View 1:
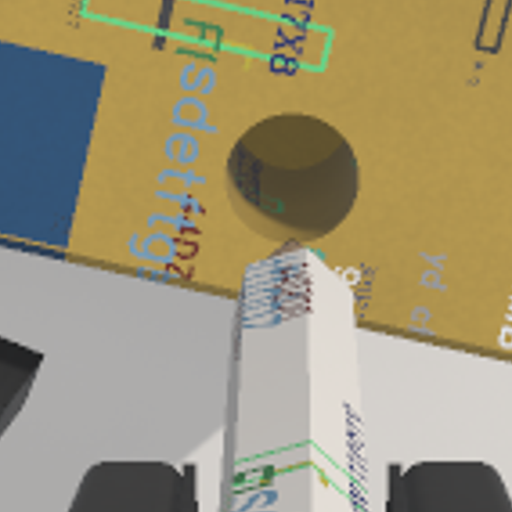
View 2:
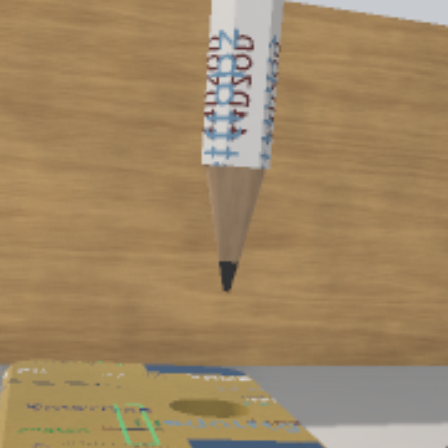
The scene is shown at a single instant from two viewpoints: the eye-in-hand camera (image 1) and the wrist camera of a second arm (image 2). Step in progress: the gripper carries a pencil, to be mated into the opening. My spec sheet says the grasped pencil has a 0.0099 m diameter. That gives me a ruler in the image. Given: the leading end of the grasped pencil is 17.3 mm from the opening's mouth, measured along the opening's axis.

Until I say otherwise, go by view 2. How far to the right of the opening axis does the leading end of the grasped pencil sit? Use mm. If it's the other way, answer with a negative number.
1.1
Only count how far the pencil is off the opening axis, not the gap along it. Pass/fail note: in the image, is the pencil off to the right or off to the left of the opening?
Off to the right
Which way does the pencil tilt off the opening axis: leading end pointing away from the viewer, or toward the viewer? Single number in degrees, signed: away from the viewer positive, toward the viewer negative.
0
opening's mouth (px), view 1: (292, 179)
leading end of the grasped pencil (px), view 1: (292, 244)
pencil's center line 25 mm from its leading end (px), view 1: (292, 336)
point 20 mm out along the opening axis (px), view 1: (292, 240)
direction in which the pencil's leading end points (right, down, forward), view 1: [0.00, -0.34, 0.94]
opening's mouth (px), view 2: (210, 407)
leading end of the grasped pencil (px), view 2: (226, 291)
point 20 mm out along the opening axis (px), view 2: (220, 272)
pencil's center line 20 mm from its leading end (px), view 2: (237, 148)
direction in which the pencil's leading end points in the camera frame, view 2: [-0.07, 0.97, 0.23]
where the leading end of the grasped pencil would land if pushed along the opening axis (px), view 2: (217, 407)
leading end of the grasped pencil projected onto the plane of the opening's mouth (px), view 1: (292, 191)
